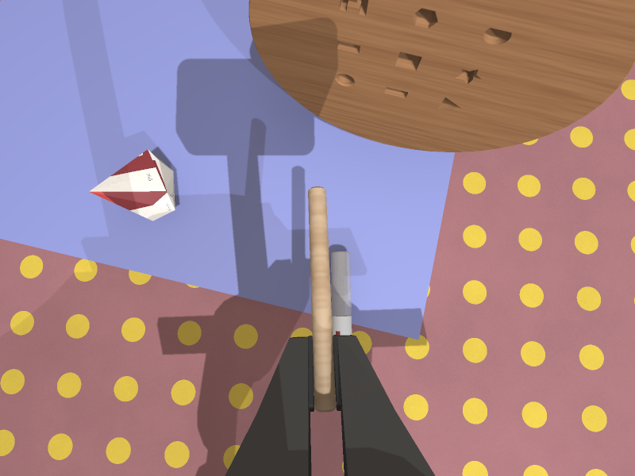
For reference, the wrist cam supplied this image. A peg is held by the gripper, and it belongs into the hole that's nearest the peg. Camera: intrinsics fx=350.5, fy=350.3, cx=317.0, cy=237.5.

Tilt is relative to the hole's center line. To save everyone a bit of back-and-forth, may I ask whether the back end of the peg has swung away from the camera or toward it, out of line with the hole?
Toward

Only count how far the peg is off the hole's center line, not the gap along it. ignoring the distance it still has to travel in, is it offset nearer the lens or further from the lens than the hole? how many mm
nearer the lens, 3.8 mm

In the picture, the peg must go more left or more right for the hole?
More left

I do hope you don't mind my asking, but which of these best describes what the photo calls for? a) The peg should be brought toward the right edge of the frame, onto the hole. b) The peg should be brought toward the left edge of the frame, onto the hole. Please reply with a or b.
b

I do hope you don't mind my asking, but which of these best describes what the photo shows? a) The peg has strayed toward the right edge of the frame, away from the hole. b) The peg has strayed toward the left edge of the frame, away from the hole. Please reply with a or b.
a

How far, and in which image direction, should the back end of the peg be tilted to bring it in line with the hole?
16° to the left
